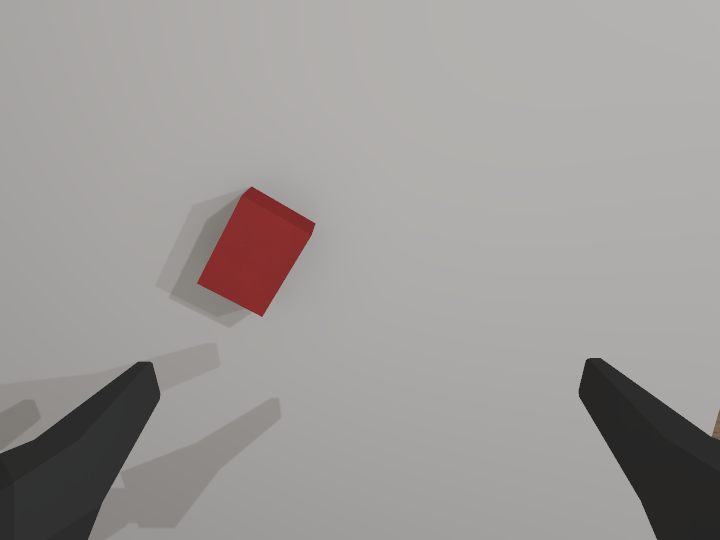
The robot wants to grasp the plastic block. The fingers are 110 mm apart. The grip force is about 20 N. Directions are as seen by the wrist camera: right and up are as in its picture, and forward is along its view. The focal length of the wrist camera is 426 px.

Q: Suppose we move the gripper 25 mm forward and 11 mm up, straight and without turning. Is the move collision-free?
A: Yes

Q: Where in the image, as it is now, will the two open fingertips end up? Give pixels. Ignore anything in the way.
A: [194, 324] and [541, 321]

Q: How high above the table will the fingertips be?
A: 48 mm
